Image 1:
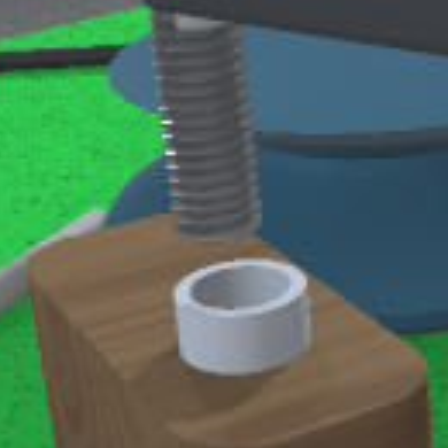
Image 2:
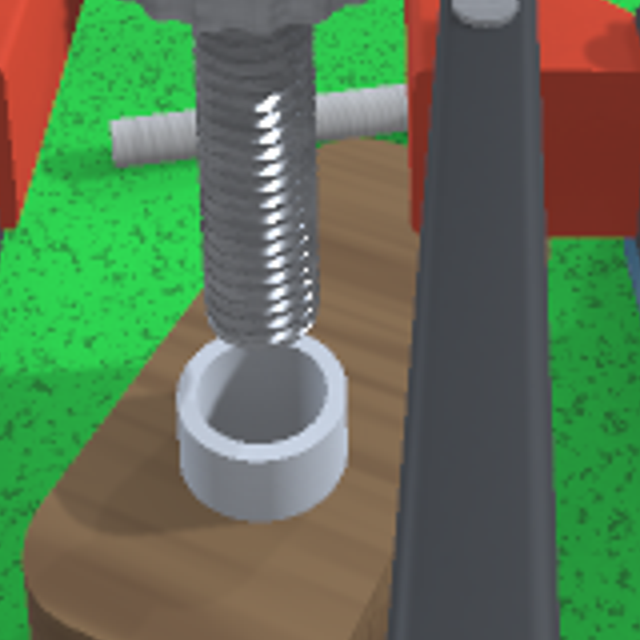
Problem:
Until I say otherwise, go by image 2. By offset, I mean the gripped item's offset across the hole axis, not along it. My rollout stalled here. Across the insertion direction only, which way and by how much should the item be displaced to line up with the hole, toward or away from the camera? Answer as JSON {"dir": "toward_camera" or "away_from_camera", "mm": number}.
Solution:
{"dir": "toward_camera", "mm": 2.8}
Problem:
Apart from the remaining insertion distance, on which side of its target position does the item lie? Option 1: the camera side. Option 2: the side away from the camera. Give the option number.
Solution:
2
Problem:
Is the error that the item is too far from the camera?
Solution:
Yes
